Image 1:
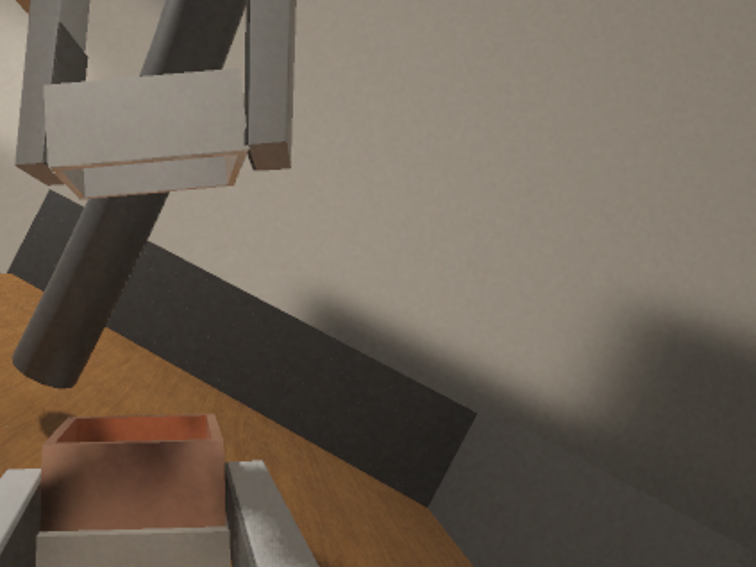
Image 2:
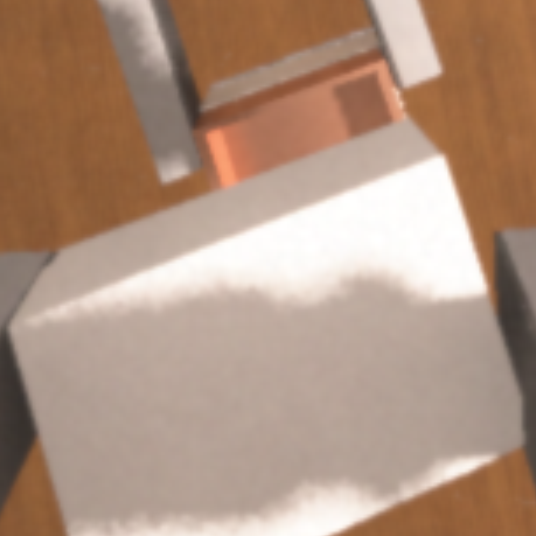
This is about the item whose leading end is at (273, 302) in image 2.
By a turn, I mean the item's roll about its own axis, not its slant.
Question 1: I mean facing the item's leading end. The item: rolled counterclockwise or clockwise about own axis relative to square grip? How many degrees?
17° clockwise
